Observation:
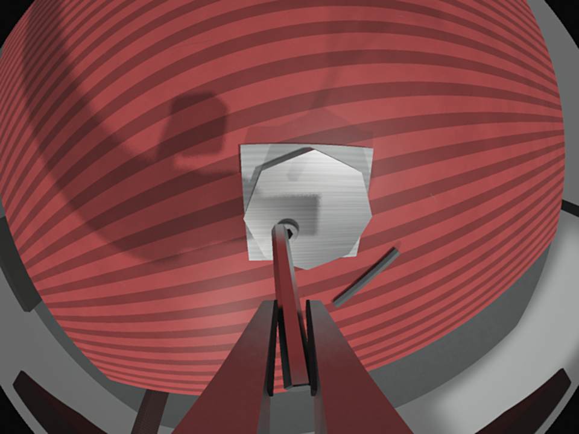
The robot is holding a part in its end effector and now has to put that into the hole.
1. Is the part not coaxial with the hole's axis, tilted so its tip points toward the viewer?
yes
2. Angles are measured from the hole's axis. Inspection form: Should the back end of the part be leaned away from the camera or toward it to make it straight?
The back end should be leaned 3° toward the camera.
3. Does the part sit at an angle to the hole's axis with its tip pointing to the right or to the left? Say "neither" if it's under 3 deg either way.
neither
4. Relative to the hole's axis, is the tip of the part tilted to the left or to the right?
left
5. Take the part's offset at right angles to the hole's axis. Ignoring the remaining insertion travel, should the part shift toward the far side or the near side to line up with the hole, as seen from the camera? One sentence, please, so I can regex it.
It should shift toward the far side.
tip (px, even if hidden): x=279, y=229
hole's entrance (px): x=286, y=234
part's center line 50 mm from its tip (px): x=292, y=332
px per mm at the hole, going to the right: 1.8
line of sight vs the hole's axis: 30 deg
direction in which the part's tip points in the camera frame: [-0.10, -0.48, 0.87]
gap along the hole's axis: 18.4 mm
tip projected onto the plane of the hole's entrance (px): x=278, y=212
